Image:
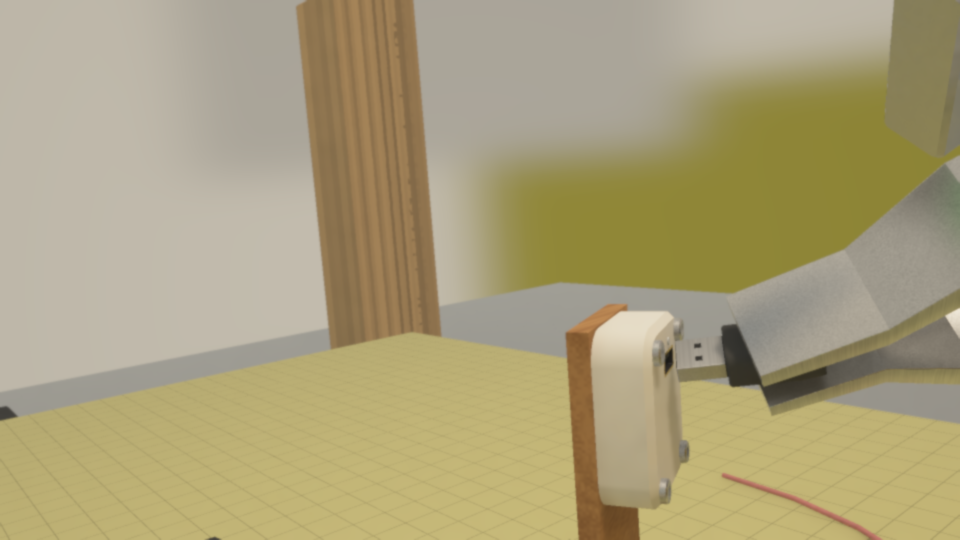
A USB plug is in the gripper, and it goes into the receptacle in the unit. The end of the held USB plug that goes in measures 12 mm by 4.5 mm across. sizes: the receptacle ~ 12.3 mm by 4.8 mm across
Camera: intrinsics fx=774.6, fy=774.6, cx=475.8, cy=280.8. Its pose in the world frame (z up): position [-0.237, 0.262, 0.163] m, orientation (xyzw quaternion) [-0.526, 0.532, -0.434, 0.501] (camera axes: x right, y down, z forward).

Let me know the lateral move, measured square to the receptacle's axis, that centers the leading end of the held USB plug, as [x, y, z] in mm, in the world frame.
[1.3, -0.5, -0.2]
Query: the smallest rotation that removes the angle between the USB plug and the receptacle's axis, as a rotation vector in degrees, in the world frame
[6, -2, -8]
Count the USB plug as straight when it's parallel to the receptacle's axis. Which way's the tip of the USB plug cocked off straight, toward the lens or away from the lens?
Toward
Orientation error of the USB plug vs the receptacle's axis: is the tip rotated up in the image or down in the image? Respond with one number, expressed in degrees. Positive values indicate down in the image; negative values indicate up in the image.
+8
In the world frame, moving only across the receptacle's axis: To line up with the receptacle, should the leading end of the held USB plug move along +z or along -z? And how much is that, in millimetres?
0.2 mm -z
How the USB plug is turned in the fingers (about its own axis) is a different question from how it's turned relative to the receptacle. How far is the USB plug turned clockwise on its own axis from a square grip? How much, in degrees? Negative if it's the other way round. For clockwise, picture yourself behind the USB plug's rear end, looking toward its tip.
+28
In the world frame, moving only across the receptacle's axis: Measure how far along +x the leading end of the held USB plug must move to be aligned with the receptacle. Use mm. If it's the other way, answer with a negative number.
+1.3
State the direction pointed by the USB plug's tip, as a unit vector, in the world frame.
[0.22, 0.97, -0.10]
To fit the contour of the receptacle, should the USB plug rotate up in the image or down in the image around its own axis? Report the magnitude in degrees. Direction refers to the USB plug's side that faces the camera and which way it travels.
25° up
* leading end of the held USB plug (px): (676, 361)
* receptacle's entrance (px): (668, 360)
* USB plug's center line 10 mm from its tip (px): (716, 356)
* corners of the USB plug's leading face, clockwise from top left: (674, 340), (677, 354), (678, 383), (676, 369)
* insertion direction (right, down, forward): [-0.91, 0.02, 0.41]
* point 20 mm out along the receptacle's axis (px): (749, 362)
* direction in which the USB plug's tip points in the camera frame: [-0.95, 0.14, 0.29]
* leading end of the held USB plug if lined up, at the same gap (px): (677, 360)
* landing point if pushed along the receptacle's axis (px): (667, 361)
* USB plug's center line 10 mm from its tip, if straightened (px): (717, 362)
